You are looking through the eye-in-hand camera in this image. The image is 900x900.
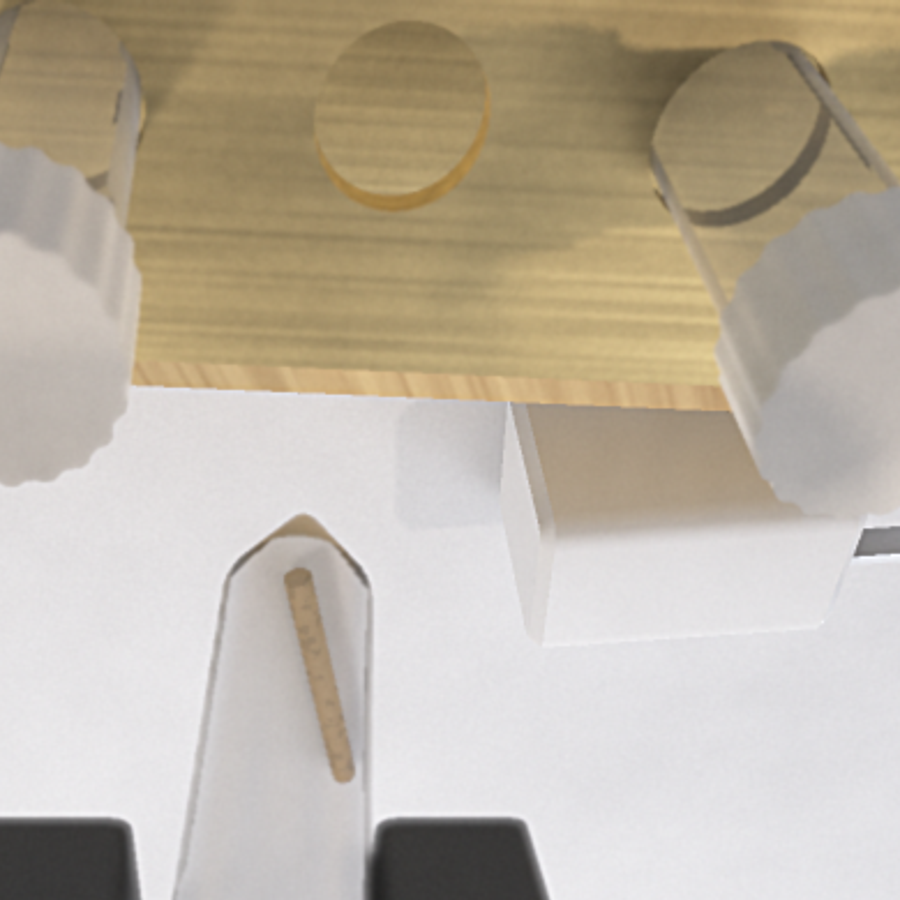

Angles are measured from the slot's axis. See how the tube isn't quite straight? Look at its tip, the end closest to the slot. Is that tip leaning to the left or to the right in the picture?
Right
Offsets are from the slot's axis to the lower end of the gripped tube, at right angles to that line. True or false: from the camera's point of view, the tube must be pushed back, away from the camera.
False
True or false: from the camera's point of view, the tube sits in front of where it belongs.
False
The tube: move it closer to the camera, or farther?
Closer
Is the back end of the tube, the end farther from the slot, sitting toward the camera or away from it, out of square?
Toward the camera
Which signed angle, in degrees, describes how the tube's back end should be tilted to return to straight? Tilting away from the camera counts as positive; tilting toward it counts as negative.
+7°
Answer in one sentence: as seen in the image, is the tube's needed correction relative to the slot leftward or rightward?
Its needed correction is rightward.
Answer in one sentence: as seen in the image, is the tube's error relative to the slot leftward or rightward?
Its error is leftward.
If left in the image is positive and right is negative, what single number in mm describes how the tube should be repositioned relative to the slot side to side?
-10.3 mm
